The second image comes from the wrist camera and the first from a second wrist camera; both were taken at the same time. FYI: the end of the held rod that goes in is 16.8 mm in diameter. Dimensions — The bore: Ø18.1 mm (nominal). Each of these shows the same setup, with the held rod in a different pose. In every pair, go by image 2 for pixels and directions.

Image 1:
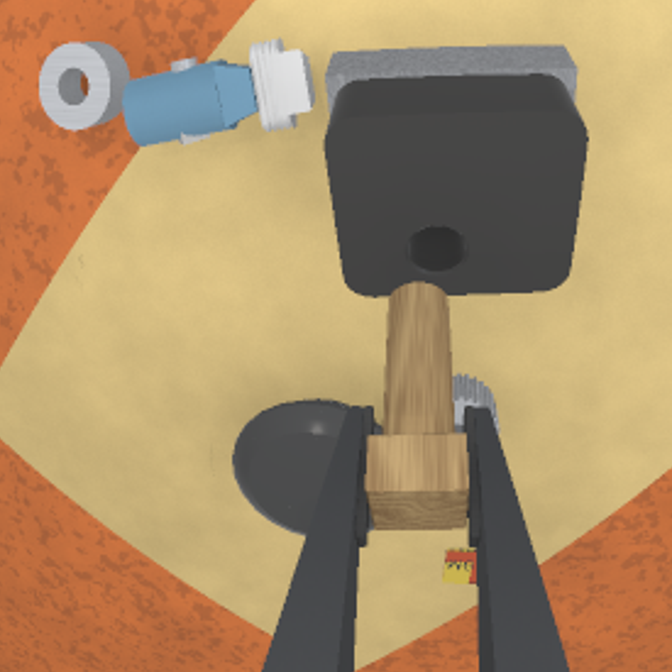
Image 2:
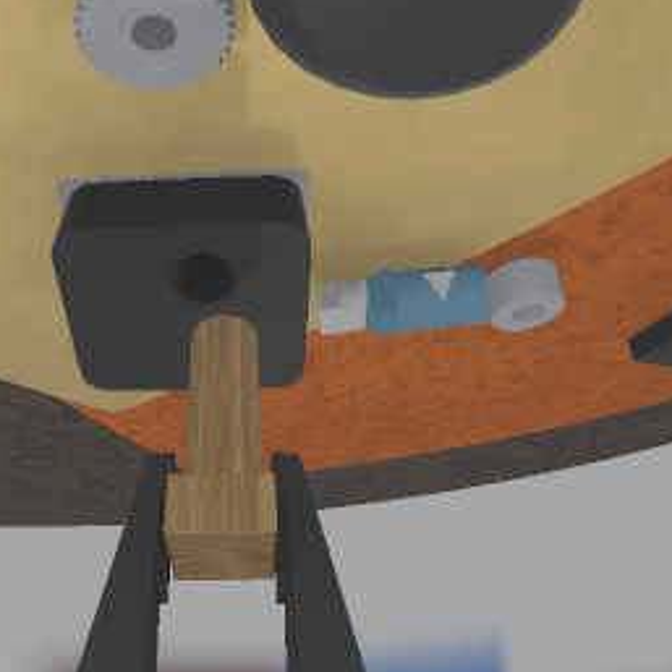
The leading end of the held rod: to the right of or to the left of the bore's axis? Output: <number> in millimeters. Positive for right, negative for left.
+5.7

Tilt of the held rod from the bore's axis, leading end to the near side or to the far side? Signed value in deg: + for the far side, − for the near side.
+1
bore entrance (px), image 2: (204, 280)

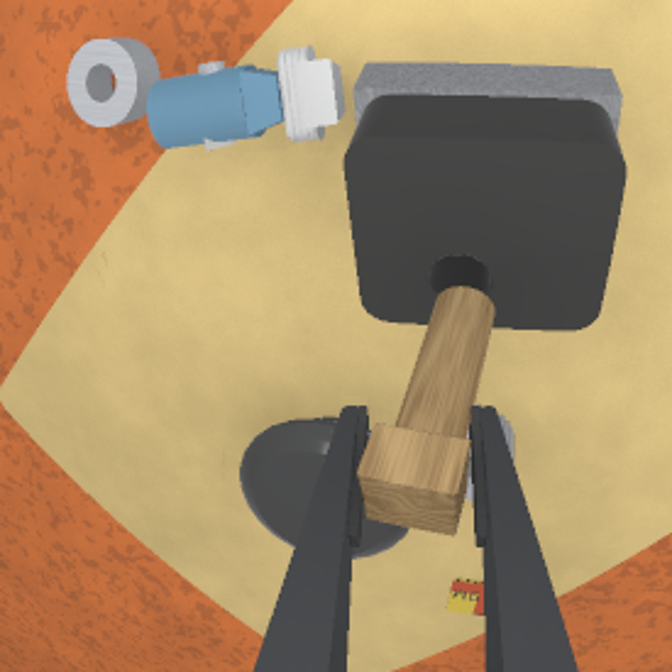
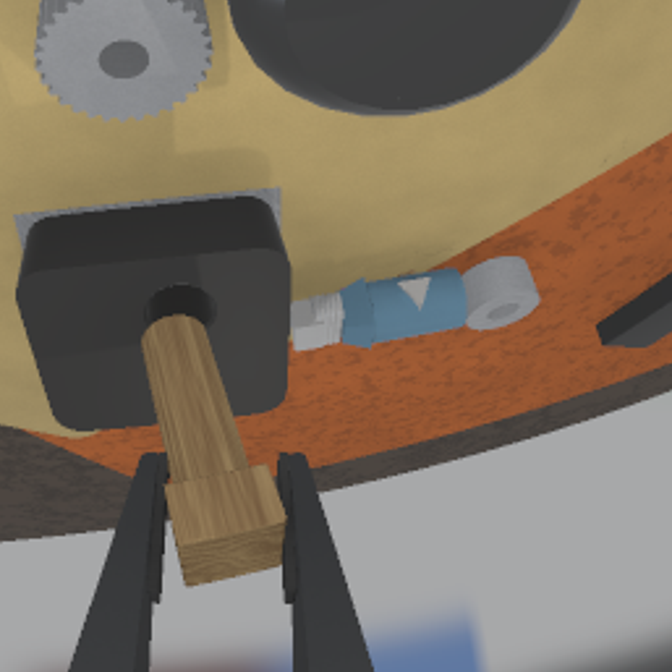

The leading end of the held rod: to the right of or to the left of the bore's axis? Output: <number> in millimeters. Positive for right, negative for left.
-2.4

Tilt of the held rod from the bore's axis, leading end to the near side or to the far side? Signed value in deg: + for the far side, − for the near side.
0
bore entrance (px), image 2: (180, 312)

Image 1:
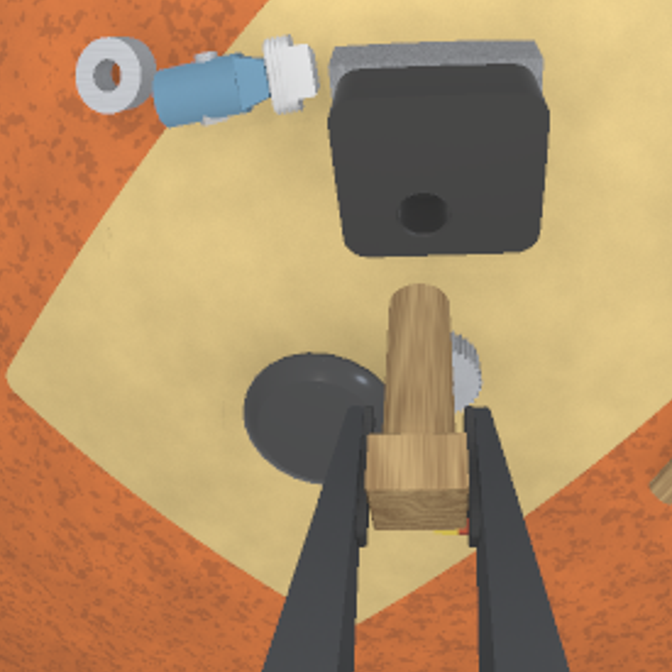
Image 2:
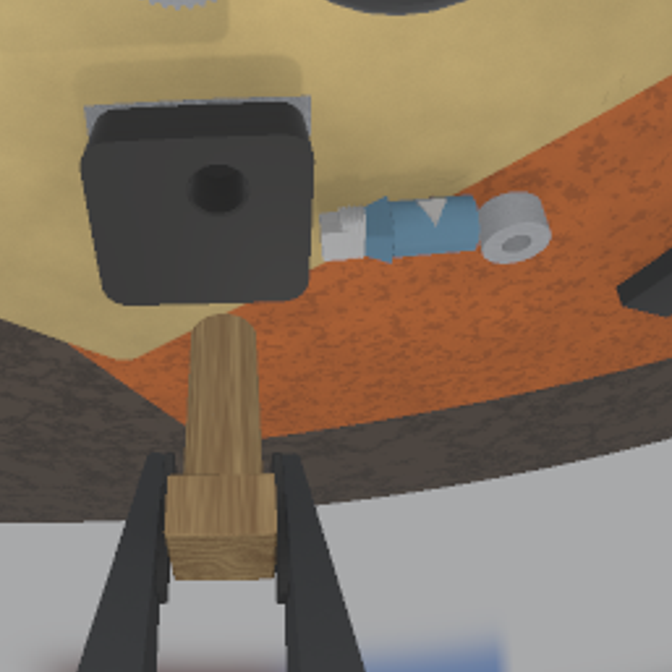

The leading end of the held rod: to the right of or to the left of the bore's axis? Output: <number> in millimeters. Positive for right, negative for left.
+1.7

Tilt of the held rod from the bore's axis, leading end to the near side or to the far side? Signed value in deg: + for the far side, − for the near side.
0
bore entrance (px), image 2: (218, 190)
